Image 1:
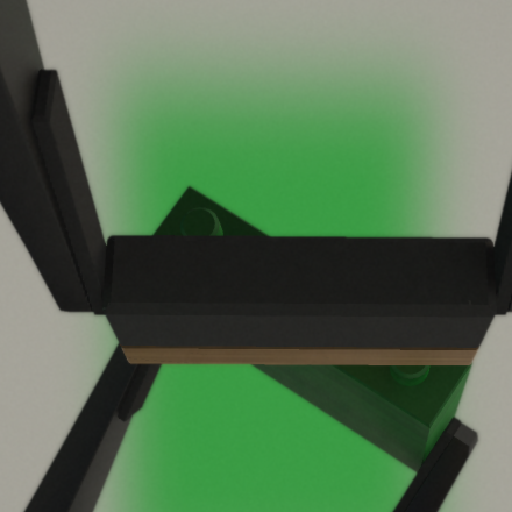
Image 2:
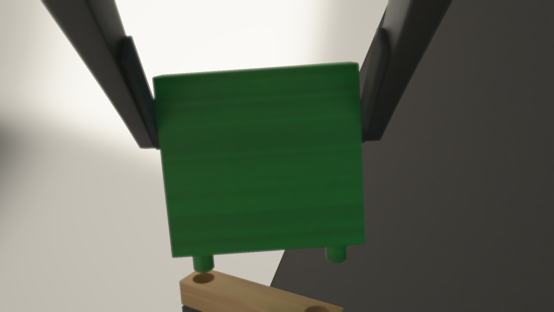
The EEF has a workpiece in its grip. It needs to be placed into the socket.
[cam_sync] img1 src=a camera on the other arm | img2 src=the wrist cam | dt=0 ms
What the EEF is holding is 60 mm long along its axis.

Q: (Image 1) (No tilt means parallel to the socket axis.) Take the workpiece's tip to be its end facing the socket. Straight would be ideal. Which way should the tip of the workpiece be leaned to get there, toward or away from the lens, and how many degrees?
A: Away from the lens, 3°
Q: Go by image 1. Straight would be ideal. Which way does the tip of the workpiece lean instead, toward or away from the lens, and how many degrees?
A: Toward the lens, 3°
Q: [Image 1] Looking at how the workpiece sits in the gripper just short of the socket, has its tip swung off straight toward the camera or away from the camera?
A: Its tip has swung 3° toward the camera.
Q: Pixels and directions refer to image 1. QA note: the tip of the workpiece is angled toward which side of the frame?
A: Left
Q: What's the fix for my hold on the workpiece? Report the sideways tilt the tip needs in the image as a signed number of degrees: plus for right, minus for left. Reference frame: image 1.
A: 4°
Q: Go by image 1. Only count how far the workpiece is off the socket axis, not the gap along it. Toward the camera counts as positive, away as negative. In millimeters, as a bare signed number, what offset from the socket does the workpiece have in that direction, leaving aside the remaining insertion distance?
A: -8.5
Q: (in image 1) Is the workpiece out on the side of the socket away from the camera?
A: Yes
